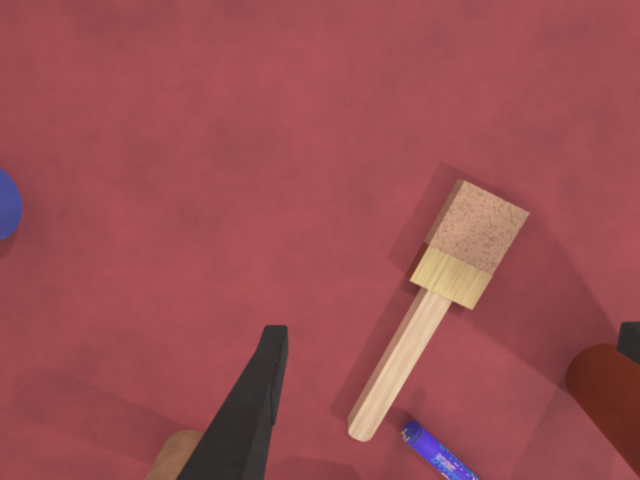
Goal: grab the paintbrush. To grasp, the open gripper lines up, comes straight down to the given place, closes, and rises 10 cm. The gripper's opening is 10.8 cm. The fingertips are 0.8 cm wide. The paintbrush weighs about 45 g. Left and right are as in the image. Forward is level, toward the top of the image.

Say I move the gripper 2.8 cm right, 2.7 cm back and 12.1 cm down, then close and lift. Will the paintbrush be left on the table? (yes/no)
no

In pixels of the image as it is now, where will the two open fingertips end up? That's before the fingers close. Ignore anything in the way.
(348, 289) and (510, 288)

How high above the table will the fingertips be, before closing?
0.7 cm
